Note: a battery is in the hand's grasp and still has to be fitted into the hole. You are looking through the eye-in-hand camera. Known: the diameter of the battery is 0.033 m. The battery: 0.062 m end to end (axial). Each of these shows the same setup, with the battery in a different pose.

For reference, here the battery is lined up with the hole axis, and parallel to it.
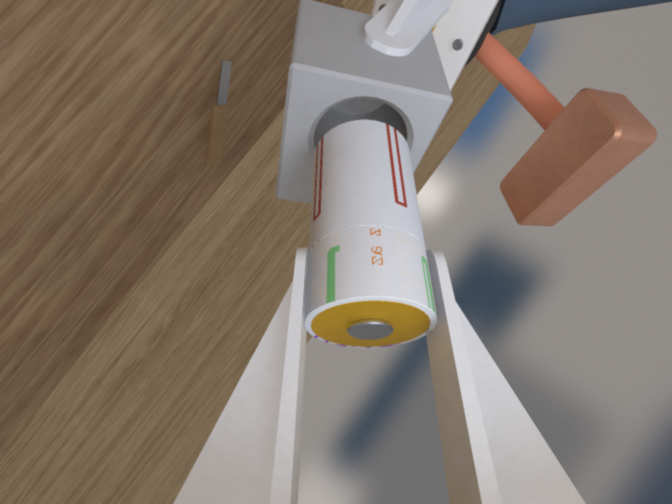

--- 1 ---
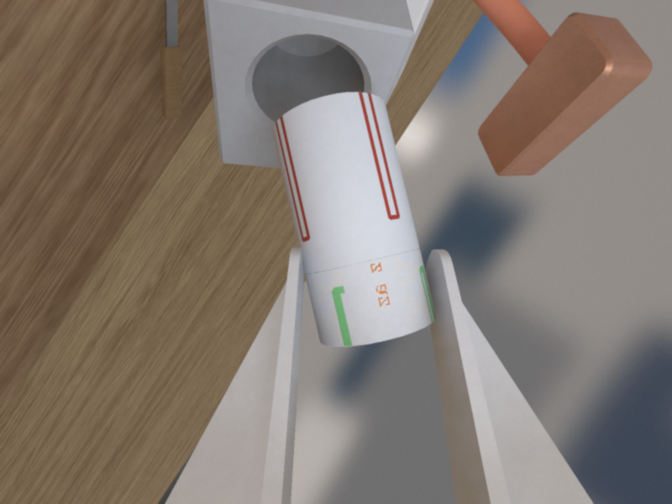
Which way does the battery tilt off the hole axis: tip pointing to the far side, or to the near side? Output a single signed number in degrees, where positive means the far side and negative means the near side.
-23

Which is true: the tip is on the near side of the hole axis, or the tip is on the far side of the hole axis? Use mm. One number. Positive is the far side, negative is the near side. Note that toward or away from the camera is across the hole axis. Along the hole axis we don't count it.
-0.2
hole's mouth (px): [309, 95]
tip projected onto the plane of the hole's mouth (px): [327, 94]

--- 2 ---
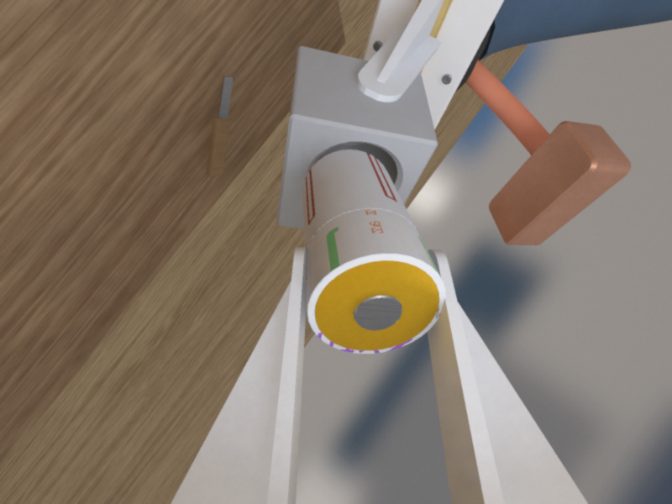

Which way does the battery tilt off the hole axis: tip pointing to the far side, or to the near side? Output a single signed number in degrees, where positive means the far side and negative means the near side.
19

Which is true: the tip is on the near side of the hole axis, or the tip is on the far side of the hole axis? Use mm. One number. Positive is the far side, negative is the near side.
-2.4
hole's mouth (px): [354, 180]
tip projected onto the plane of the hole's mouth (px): [346, 176]

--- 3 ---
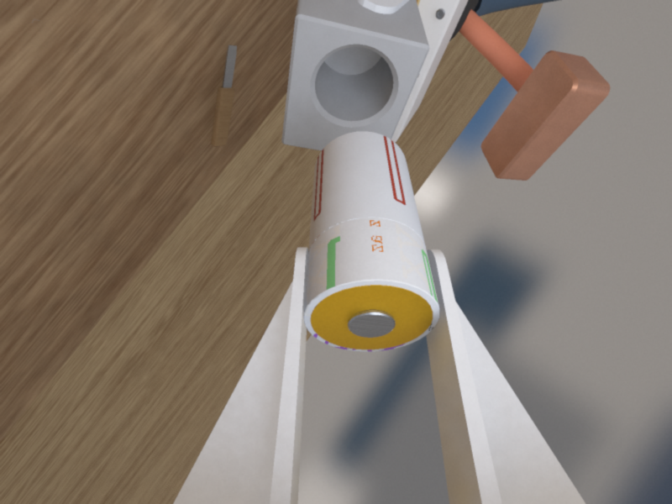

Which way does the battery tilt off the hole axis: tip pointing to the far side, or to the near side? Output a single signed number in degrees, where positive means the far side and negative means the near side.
8

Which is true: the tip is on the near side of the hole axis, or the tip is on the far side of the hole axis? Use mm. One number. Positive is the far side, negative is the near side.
2.5
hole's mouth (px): [354, 90]
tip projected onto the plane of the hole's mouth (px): [356, 95]

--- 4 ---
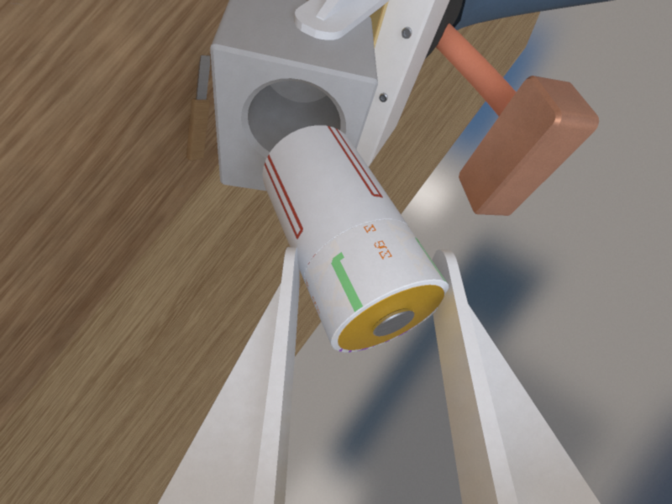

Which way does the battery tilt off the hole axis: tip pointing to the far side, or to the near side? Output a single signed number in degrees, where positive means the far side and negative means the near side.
5

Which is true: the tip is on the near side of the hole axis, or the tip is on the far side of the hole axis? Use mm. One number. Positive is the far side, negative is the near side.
2.2
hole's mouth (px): [294, 128]
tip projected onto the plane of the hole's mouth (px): [311, 135]
